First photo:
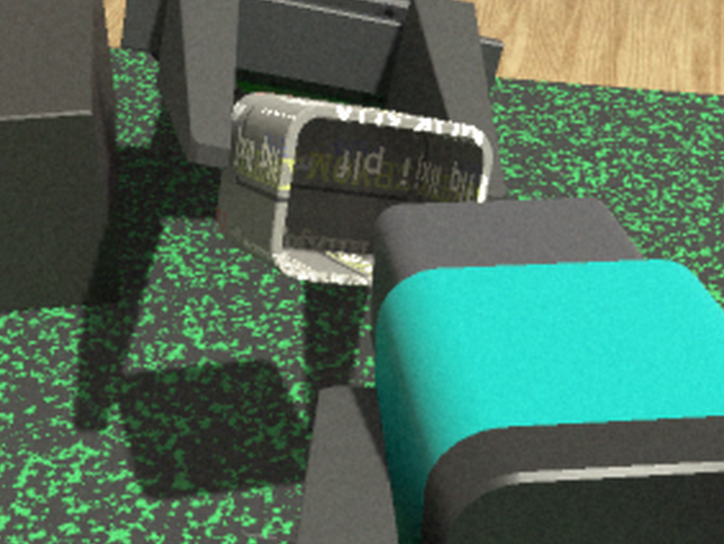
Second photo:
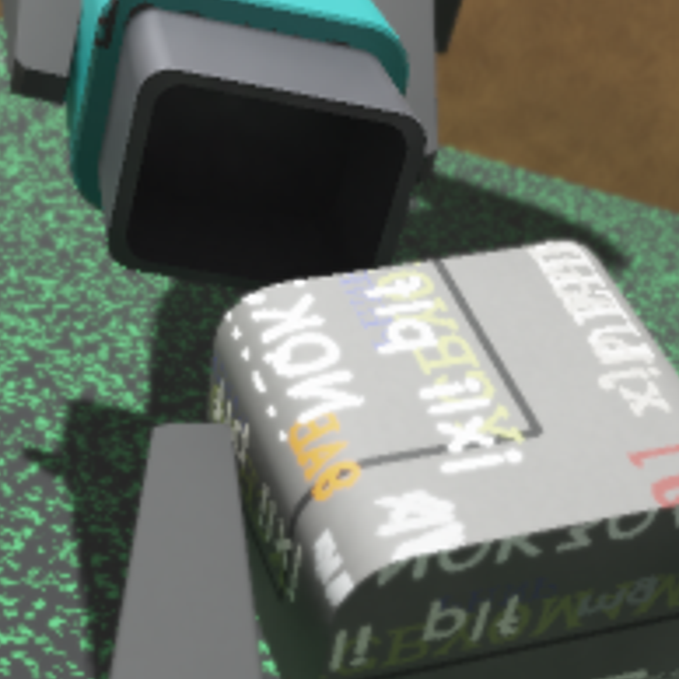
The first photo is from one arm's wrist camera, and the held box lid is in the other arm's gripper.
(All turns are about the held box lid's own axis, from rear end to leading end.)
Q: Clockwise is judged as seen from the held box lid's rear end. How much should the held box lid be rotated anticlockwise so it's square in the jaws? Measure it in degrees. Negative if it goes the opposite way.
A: 2
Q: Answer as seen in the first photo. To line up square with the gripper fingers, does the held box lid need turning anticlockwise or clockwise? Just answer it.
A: Clockwise
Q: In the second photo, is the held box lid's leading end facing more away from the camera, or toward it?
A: Away
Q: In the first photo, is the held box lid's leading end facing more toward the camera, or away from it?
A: Toward
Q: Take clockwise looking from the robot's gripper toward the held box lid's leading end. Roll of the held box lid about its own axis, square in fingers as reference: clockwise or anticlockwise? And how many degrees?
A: Clockwise, 2°
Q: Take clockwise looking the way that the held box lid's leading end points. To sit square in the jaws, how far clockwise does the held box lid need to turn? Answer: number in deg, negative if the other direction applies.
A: -2
